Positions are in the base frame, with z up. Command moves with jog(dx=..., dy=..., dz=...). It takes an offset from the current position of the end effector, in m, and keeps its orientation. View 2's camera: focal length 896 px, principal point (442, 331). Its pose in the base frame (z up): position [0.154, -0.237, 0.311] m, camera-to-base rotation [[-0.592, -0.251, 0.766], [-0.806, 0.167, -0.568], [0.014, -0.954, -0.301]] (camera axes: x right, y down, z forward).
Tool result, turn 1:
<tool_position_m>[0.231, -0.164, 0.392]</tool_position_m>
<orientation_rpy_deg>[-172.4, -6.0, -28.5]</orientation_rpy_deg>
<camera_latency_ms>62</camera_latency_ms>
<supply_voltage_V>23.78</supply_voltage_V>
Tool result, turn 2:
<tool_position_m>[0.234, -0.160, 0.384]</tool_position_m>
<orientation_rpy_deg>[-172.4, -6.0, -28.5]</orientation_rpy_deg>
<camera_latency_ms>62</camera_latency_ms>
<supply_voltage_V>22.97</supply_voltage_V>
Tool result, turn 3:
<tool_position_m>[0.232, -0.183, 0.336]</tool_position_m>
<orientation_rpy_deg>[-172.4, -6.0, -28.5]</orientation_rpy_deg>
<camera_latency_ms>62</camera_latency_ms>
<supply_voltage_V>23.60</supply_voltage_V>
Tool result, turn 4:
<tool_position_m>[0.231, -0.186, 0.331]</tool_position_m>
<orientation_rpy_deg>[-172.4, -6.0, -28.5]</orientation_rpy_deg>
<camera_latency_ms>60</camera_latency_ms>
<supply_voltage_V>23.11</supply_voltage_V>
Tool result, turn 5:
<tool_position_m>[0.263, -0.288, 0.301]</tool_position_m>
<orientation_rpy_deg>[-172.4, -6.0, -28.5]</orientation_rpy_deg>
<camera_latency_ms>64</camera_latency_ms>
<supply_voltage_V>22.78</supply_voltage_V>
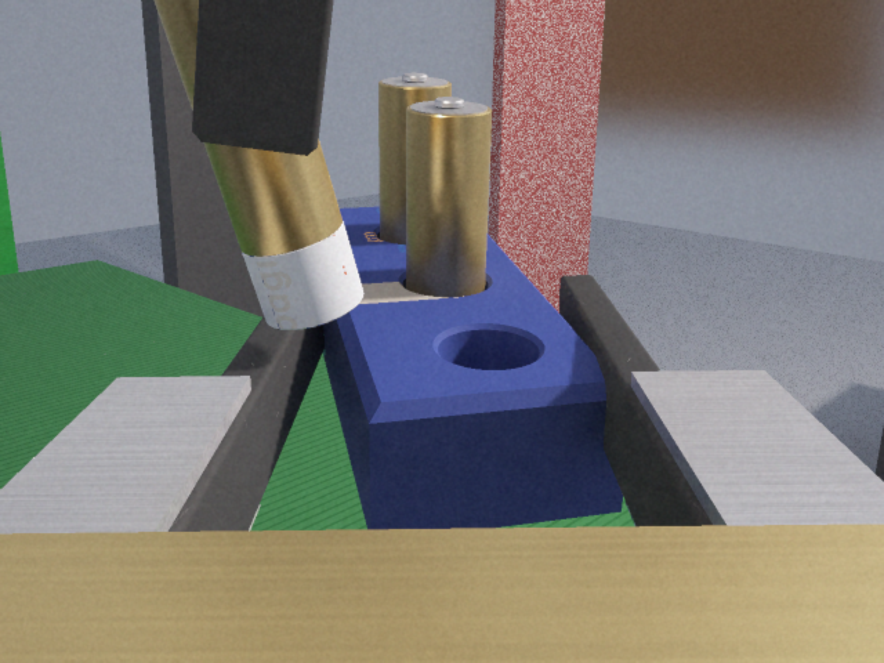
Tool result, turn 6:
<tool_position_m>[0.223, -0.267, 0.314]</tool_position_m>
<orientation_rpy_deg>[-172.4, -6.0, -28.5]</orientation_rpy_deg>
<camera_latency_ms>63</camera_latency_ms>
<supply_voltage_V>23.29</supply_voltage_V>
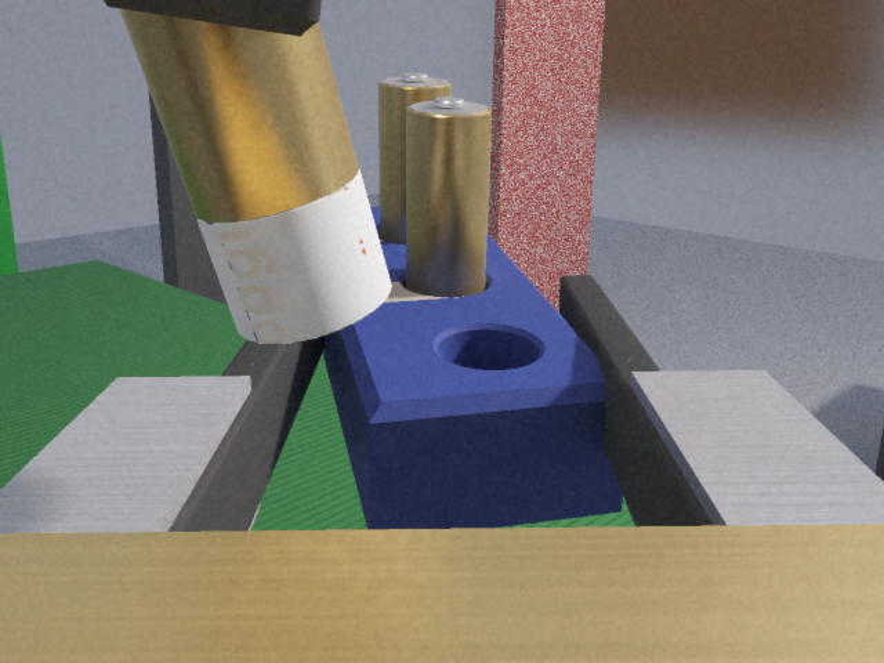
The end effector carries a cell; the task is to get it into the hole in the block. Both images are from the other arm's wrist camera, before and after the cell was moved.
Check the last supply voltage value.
23.29 V
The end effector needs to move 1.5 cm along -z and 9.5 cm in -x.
jog(dx=-0.095, dy=0.000, dz=-0.015)
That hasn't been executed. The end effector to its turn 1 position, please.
jog(dx=0.008, dy=0.103, dz=0.078)
